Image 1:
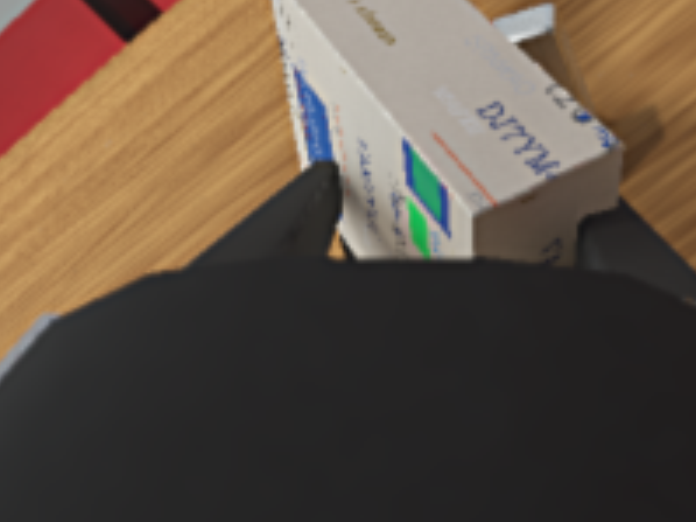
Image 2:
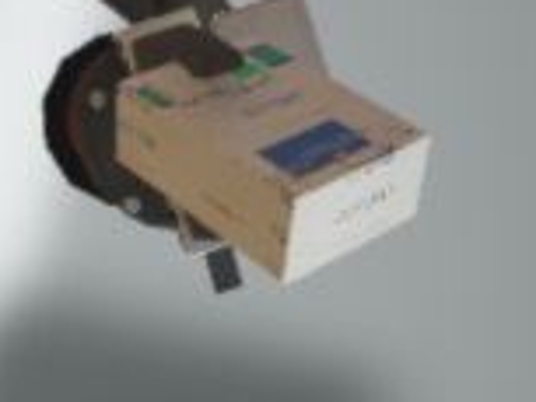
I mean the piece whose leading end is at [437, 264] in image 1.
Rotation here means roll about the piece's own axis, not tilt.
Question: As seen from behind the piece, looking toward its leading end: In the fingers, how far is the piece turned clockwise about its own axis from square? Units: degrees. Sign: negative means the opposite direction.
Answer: -32
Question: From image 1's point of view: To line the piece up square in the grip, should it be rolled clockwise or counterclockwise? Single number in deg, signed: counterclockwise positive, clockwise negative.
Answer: -32
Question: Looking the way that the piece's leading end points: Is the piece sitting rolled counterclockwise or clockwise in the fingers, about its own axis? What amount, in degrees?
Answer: counterclockwise, 32 degrees
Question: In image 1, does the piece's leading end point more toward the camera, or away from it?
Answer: away
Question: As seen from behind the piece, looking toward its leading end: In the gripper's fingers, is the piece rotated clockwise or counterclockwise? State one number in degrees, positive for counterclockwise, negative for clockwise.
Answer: +32
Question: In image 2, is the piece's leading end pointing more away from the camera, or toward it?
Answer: toward
